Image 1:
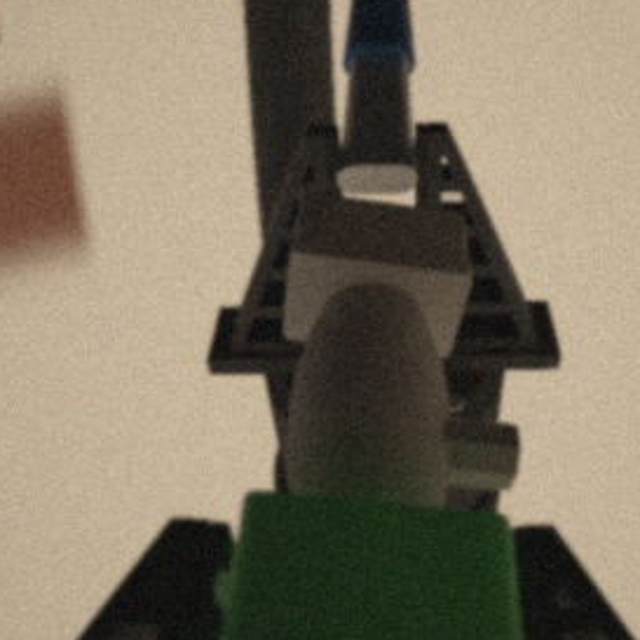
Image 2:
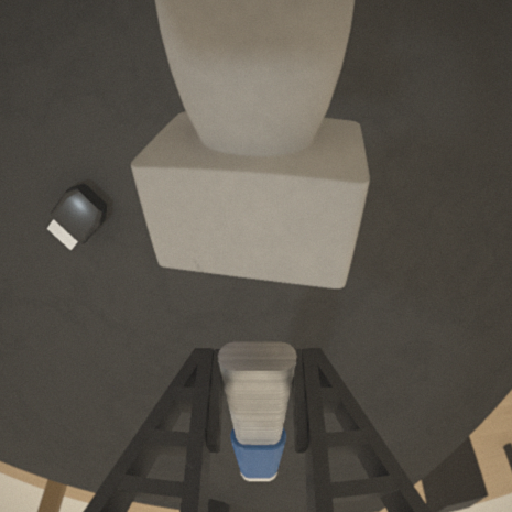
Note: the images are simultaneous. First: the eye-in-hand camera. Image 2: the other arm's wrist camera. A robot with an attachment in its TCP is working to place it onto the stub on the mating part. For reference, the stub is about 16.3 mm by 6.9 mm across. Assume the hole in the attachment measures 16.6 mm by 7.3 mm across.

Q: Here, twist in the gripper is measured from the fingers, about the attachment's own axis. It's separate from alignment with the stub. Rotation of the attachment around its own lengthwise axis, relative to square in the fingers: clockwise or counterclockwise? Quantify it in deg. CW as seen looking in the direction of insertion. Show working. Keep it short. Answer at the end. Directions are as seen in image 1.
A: Across its leading end, its midline runs from (297, 232) to (453, 253)
Square in the fingers, that would run from (297, 240) to (455, 245)
So it's rolled about 7° clockwise
Final answer: clockwise, 7°
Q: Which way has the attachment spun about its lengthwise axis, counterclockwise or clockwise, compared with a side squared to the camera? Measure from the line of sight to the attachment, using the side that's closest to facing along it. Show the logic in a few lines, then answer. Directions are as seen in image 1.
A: Across its leading end, its midline runs from (297, 232) to (453, 253)
Square to the camera, that would run from (297, 240) to (455, 246)
So it's rolled about 7° clockwise
Final answer: clockwise
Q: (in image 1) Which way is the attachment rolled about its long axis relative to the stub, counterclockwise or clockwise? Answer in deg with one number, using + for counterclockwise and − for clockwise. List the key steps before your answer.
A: Across its leading end, its midline runs from (297, 232) to (453, 253)
Matched to the stub, that would run from (297, 244) to (455, 242)
So it's rolled about 10° clockwise
Final answer: -10
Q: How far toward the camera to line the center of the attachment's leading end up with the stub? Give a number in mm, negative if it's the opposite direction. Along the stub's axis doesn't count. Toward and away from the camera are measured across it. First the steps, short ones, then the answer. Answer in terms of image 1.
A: Image 1: leading end at (376, 242), stub at (377, 180)
Image 2: leading end at (257, 237), stub at (257, 356)
Let g be the gap along the axis, d the offset away from image 1's camera, and s the offset to the right in image 1
s ≈ 0.0 mm
In image 1 it looks 10.6 mm out along the axis: 0.53 g + 0.85 d = 10.6
In image 2 it looks 17.8 mm out along the axis: 0.48 g - 0.87 d - 0.05 s = 17.8
Solving: g = 28.0 mm, d = -5.0 mm
Final answer: -5.0
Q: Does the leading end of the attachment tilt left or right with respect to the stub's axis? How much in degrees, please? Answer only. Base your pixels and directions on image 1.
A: right, 1°
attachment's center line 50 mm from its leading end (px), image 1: (367, 495)
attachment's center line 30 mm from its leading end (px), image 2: (253, 29)
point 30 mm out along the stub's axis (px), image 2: (256, 250)
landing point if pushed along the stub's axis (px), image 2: (258, 336)
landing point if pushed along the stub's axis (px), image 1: (377, 159)
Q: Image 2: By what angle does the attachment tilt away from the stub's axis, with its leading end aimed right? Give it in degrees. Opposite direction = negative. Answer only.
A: 1
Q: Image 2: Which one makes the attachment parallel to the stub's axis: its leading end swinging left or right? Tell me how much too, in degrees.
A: left, 1°
